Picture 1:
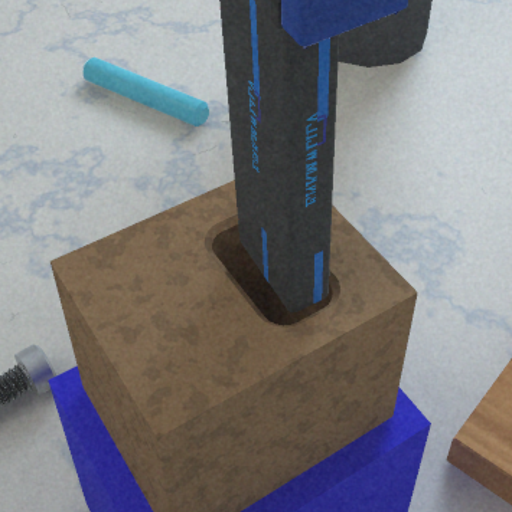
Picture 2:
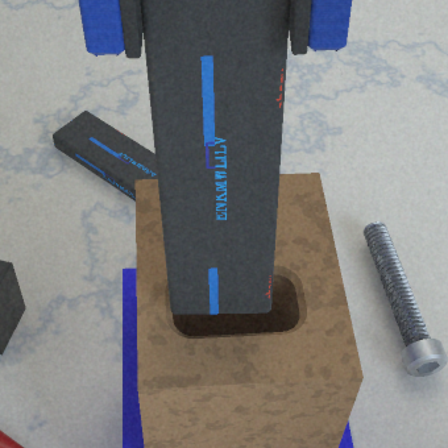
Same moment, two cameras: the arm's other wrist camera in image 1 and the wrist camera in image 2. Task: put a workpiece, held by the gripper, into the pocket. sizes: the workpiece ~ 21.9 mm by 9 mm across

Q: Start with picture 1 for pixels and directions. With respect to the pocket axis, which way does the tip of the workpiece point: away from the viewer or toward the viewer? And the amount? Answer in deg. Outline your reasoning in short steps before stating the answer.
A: If it were straight, the workpiece would be seen about 40° from end-on
It's seen about 36° from end-on
Its back end leans 40 - 36 = 4° toward the viewer, so its tip points away from the viewer
=> 4 degrees away
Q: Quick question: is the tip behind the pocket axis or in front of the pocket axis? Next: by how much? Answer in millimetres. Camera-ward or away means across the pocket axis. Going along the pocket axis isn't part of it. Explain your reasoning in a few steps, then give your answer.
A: Picture 1: tip at [282, 267], pocket at [270, 263]
Picture 2: tip at [220, 299], pocket at [235, 300]
Let g be the gap along the axis, d the offset away from picture 1's camera, and s the offset to the right in picture 1
s ≈ 2.4 mm
In picture 1 it looks -0.7 mm out along the axis: 0.64 g + 0.76 d - 0.01 s = -0.7
In picture 2 it looks 0.1 mm out along the axis: 0.55 g - 0.36 d - 0.76 s = 0.1
Solving: g = 1.9 mm, d = -2.5 mm
=> 2.5 mm in front
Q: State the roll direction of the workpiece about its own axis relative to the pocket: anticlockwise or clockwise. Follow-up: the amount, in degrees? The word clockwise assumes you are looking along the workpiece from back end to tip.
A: 4 degrees clockwise
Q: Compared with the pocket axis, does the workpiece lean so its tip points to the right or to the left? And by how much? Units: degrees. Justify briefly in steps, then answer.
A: Tip at [282, 267]
50 mm back along its center line: [278, 77]
If it were straight, that would be at [288, 64]
The difference has a component of 9.9 px to the left
At about 6.34 px/mm, that's 9.9 / 6.34 = 1.6 mm
Its back end leans asin(1.6 / 50) = 2° that way, so its tip points to the right
=> 2 degrees right
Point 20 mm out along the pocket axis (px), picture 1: [271, 194]
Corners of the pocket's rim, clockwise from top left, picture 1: [203, 235], [264, 207], [342, 293], [277, 328]
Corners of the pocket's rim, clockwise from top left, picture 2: [170, 275], [293, 269], [303, 327], [173, 333]
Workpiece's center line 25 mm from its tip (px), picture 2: [219, 222]
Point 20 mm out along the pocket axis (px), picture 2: [240, 246]
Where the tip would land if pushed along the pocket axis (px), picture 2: [220, 303]
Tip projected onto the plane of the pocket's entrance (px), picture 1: [282, 273]
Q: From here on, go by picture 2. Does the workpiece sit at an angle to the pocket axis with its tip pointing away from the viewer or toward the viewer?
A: Toward
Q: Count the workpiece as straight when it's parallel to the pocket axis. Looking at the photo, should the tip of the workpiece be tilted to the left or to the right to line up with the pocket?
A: To the left.
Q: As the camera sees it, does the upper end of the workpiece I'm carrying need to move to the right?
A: Yes
